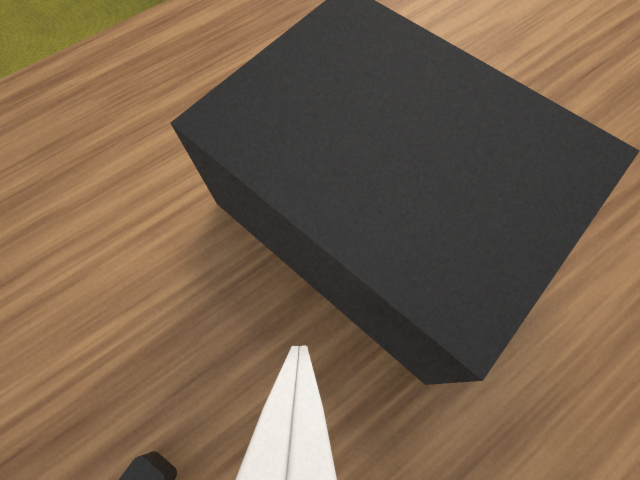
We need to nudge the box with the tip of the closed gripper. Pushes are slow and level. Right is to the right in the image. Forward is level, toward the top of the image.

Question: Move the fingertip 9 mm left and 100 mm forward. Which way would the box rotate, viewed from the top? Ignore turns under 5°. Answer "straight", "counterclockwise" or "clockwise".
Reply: clockwise

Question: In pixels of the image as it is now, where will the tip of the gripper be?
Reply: [286, 145]

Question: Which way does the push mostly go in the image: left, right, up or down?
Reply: up

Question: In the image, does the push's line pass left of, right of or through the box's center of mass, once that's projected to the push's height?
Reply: Left of it

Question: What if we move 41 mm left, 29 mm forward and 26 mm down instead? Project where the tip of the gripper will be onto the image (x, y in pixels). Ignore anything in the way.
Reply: [221, 294]
